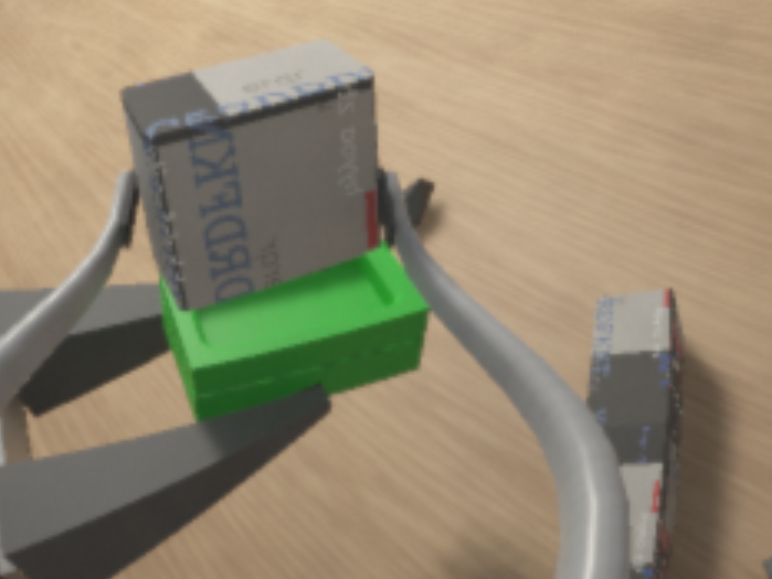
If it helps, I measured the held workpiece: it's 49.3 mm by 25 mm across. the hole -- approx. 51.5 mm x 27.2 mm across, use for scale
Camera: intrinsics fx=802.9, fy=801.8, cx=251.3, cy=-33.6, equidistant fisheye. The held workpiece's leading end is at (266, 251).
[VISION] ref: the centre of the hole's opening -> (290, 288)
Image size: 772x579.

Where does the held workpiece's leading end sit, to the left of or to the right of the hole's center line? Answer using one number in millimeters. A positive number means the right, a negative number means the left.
-6

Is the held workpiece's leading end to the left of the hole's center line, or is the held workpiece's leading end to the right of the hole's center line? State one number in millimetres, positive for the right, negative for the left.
-6

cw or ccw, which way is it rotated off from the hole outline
ccw

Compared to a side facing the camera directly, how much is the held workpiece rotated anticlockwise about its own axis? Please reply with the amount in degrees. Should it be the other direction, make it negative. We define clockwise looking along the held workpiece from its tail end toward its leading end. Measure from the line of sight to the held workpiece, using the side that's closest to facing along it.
18

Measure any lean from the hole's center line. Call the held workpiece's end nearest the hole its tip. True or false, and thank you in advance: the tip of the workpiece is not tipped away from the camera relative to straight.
True

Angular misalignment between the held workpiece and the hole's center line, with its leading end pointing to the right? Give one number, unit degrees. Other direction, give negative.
6

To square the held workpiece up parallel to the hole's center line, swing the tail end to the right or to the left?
Right

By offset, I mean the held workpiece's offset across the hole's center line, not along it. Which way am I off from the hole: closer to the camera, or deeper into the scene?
Closer to the camera.

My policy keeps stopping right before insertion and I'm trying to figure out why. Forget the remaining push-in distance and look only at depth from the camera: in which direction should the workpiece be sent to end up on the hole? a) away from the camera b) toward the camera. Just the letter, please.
a

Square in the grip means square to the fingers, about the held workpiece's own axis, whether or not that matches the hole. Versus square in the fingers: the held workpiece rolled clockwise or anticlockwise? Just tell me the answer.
Anticlockwise

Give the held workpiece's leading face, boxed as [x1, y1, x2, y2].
[150, 197, 385, 314]

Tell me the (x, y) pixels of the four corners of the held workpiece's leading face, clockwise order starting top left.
(150, 253), (337, 197), (385, 246), (180, 314)

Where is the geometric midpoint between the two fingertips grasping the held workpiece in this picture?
(258, 181)

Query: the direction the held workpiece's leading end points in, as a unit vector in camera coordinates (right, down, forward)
[0.11, 0.95, 0.28]

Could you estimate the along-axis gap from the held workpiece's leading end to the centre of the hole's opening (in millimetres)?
27

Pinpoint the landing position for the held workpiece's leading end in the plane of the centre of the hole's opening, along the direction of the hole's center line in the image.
(266, 330)
